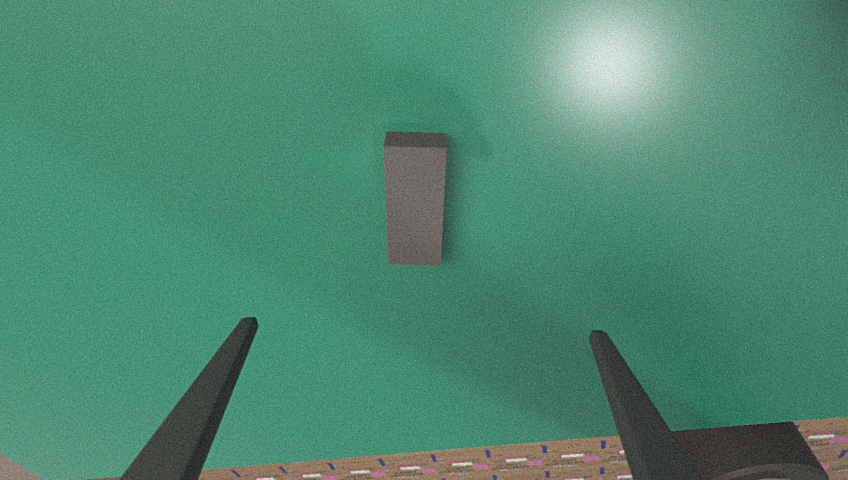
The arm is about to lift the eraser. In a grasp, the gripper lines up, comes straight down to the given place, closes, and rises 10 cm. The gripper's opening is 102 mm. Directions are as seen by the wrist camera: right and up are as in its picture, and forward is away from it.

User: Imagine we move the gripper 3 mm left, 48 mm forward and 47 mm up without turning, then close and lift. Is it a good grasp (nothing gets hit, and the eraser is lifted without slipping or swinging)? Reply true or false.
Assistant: true
